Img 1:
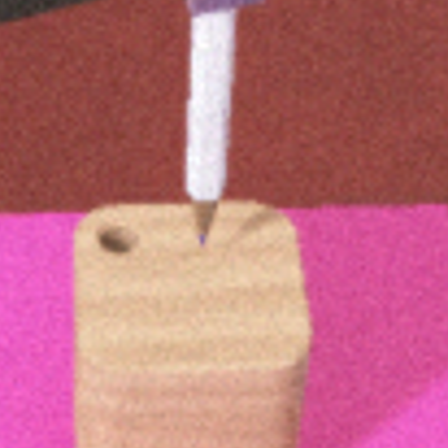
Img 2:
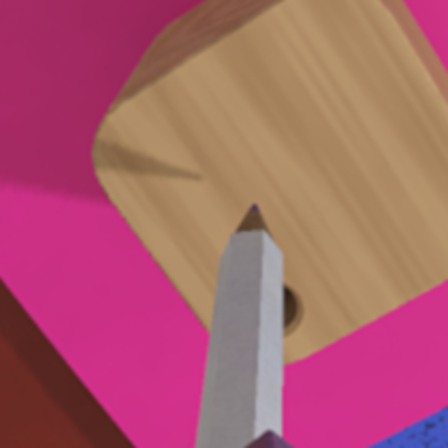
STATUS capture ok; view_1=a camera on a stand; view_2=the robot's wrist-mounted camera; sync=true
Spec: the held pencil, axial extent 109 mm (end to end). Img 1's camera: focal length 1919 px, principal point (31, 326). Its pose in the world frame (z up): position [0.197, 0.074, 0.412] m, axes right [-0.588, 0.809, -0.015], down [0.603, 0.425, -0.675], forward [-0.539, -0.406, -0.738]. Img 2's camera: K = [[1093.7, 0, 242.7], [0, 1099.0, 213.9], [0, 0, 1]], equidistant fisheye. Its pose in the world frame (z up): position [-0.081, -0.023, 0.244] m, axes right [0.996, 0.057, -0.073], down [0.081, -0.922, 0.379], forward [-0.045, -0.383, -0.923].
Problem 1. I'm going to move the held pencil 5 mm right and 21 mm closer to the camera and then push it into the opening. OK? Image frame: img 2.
No. That move goes the wrong way. Tilt the held pencil's rear end 2 degrees left, pivoting on its leading end. Move the held pencil 5 mm right and 21 mm farther from the camera. Then slide it straight in.
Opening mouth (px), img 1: (119, 236)
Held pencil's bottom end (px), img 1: (202, 245)
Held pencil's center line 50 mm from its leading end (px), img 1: (210, 90)
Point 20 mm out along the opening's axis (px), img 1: (120, 177)
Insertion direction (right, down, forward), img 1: [0.02, 0.67, 0.74]
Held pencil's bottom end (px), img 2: (254, 206)
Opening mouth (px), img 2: (269, 310)
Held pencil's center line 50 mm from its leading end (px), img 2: (243, 364)
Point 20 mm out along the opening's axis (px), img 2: (262, 369)
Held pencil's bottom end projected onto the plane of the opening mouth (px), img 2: (257, 190)
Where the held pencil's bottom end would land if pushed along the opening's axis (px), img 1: (200, 264)
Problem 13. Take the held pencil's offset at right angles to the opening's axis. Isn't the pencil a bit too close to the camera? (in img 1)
Yes
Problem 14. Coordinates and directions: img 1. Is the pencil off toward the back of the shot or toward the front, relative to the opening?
Toward the front
